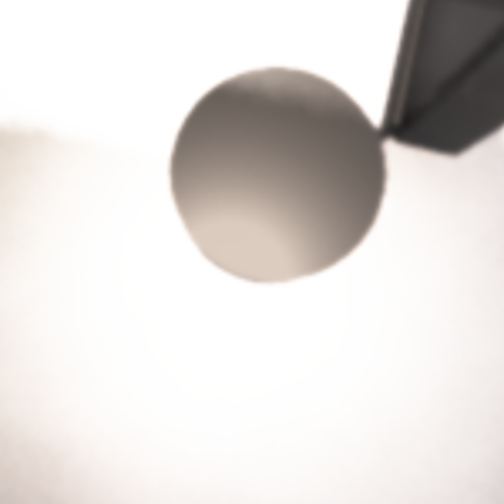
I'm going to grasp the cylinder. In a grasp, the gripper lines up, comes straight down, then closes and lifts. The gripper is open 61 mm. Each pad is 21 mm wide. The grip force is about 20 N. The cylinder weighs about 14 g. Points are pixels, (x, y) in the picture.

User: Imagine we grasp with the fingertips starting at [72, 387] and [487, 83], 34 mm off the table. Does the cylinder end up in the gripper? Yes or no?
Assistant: No
